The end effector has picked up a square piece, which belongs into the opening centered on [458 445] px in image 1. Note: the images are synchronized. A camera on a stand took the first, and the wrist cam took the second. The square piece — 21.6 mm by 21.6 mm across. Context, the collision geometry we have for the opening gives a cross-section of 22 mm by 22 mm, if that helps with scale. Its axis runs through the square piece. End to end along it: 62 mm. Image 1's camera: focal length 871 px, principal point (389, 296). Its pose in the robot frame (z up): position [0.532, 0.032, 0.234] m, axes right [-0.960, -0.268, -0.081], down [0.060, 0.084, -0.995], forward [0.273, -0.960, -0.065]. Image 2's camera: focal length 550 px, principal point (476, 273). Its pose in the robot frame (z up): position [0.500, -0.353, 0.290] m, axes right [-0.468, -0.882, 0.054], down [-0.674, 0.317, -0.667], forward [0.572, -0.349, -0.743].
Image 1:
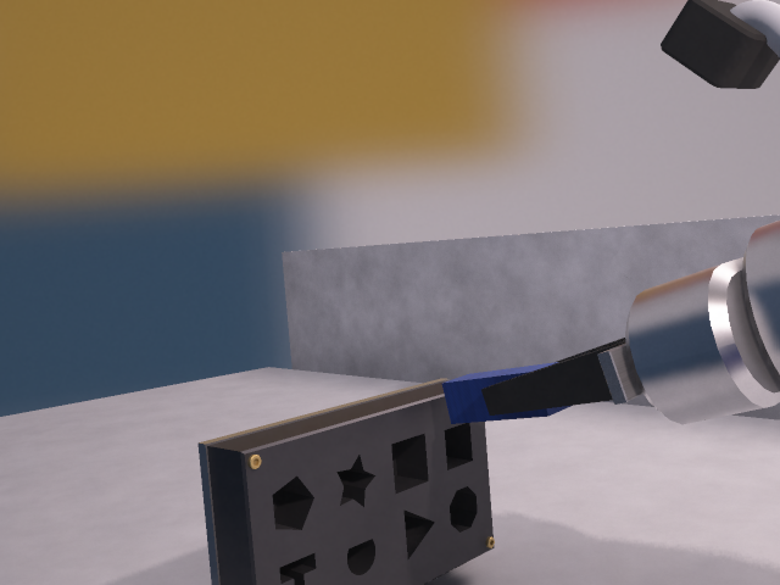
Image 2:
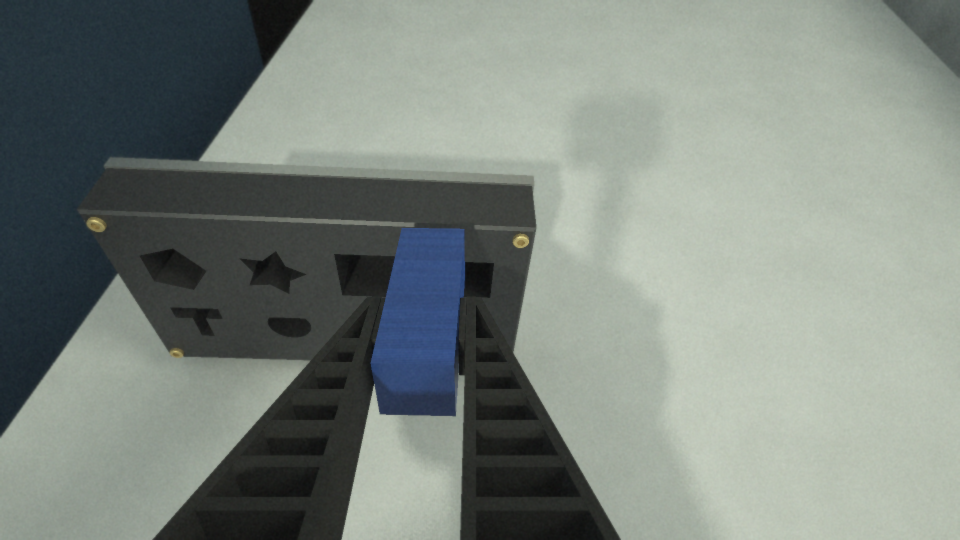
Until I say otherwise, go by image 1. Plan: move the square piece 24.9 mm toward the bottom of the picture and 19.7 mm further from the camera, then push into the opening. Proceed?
Not yet. Tilt the square piece's rear end 8.0° toward the bottom of the picture and 4.3° further from the camera, pivoting on its leading end. Turn it 3.1° clockwise, as seen from its rear end. Then make that move, and push it straight in.
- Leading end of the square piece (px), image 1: (460, 398)
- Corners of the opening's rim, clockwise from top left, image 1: (444, 430), (469, 421), (472, 460), (447, 470)
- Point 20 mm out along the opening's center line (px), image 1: (488, 449)
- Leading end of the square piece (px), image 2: (434, 253)
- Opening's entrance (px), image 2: (465, 280)
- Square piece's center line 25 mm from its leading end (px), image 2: (427, 299)
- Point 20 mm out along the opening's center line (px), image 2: (464, 318)
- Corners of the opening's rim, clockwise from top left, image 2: (439, 260), (494, 263), (490, 297), (438, 296)
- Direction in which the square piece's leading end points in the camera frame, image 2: [0.03, -0.63, 0.78]
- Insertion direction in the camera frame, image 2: [0.00, -0.74, 0.67]
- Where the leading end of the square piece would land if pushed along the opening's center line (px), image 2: (436, 227)
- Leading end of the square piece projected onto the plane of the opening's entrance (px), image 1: (440, 396)
